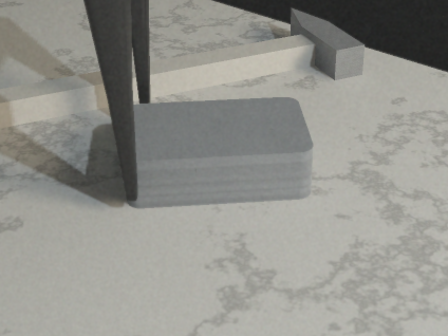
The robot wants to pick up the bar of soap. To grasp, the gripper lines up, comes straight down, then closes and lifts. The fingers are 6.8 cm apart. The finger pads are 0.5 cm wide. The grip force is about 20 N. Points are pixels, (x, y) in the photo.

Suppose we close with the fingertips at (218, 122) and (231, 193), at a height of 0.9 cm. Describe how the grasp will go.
It's held firmly, and lifts cleanly.
